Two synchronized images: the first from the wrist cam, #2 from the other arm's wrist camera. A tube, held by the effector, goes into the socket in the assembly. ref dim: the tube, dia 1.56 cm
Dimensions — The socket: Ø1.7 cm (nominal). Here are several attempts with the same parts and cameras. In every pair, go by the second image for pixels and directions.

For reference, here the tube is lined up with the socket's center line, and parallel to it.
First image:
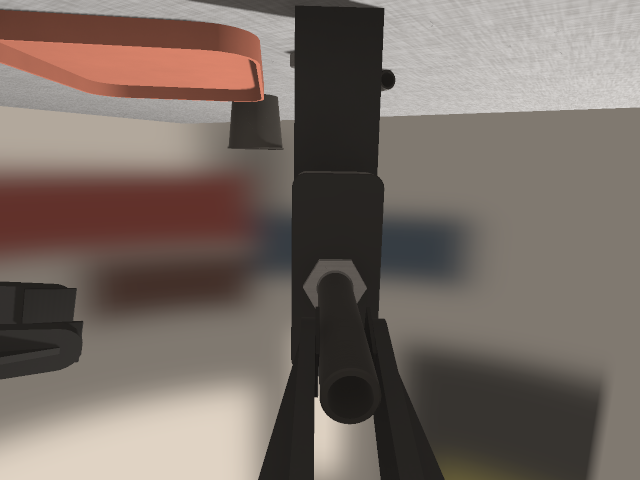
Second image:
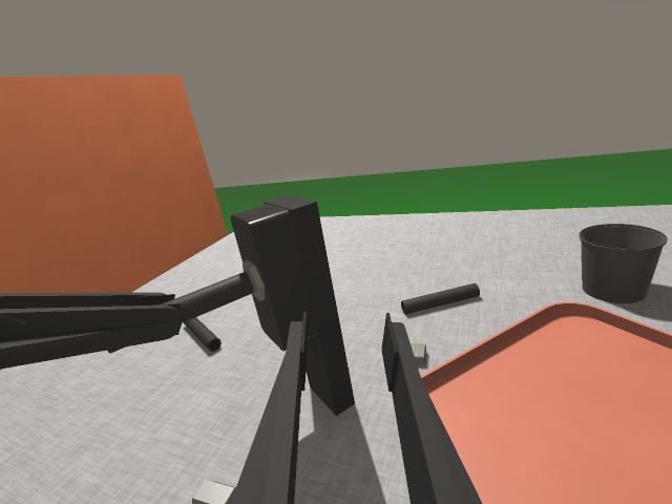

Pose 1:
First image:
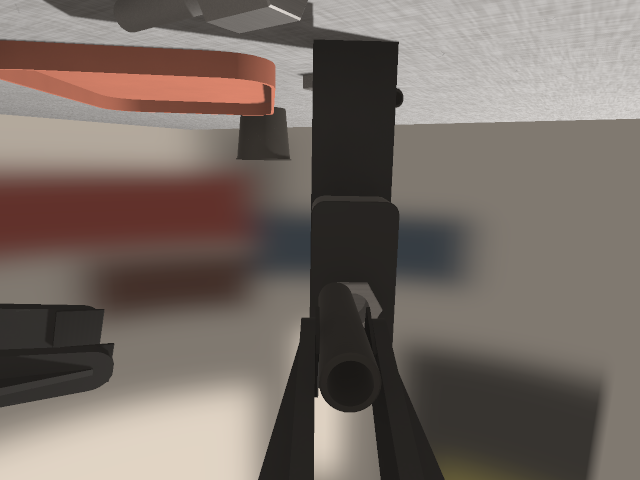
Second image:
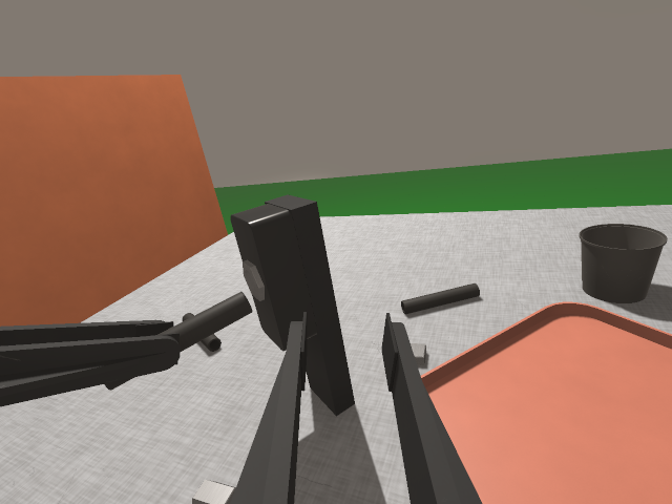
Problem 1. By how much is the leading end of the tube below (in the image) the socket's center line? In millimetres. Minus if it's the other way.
11.4

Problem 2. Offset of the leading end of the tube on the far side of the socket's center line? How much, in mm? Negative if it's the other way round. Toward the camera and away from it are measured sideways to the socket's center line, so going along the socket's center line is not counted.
-4.0

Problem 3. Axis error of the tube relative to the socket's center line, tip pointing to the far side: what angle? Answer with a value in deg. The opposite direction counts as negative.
-2

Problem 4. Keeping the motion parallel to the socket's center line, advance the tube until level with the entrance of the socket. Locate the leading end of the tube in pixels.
[258, 296]
